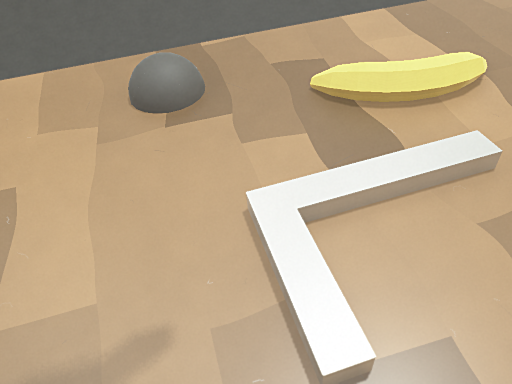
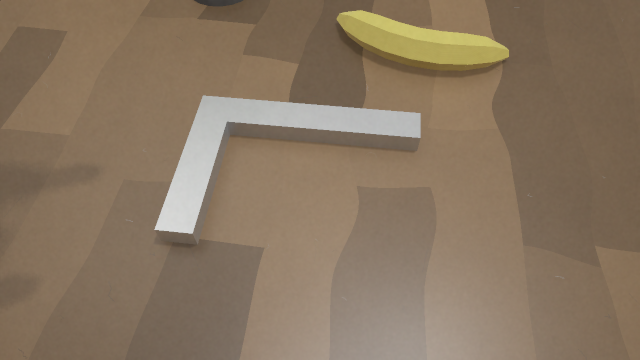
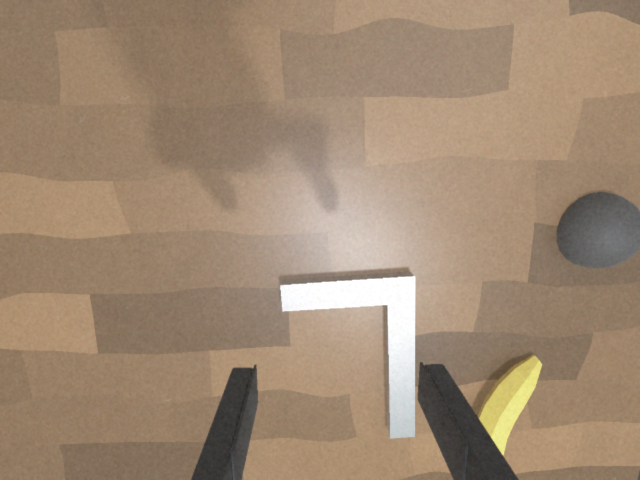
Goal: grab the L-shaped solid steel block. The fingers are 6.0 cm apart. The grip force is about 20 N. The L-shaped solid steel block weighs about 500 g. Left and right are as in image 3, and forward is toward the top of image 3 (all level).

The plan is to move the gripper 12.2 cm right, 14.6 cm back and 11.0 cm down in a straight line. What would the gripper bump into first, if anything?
Nothing
